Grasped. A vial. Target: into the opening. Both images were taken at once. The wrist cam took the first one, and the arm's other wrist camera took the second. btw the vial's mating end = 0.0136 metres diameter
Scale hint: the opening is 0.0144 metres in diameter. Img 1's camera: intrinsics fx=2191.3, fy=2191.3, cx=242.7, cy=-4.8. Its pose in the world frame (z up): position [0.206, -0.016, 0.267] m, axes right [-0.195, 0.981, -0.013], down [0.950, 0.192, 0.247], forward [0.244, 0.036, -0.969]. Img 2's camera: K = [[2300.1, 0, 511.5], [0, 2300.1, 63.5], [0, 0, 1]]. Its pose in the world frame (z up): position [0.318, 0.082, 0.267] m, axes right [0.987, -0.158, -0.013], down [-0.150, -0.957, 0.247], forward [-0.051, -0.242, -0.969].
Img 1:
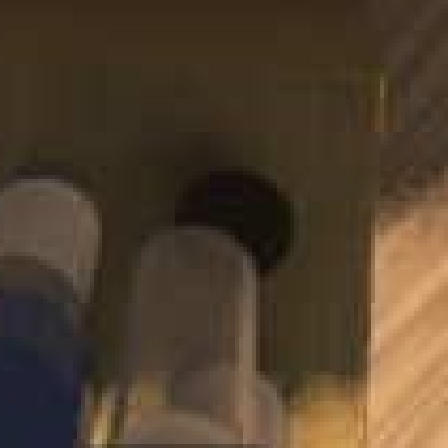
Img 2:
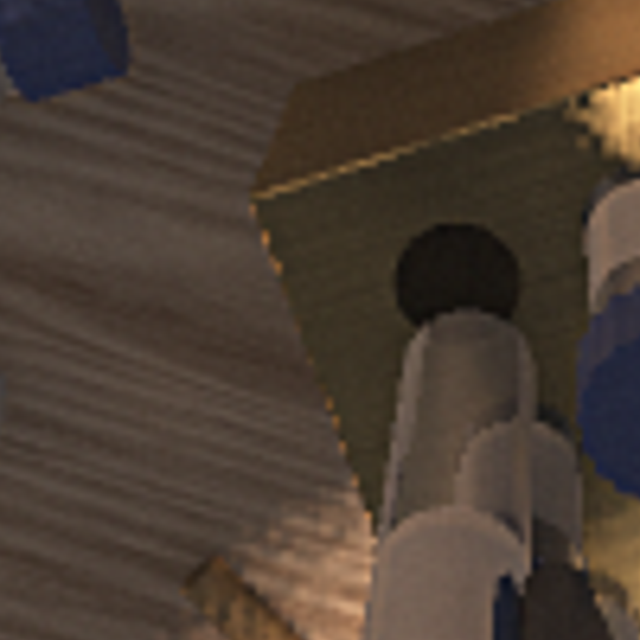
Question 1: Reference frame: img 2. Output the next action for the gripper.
Move the vial 0.002 m to the left and 0.003 m nearer to the camera. Then guide it straight in.
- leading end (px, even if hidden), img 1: (195, 280)
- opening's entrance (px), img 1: (233, 226)
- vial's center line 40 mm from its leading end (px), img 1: (180, 441)
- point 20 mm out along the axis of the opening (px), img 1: (230, 290)
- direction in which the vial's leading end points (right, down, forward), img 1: [0.01, -0.25, 0.97]
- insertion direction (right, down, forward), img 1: [0.01, -0.25, 0.97]
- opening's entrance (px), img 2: (457, 283)
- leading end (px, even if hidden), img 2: (469, 367)
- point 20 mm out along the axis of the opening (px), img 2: (450, 349)
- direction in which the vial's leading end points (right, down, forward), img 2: [0.01, -0.25, 0.97]
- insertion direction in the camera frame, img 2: [0.01, -0.25, 0.97]
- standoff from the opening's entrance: 0.016 m
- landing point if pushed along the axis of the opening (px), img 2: (473, 314)
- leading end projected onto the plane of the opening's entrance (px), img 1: (200, 229)
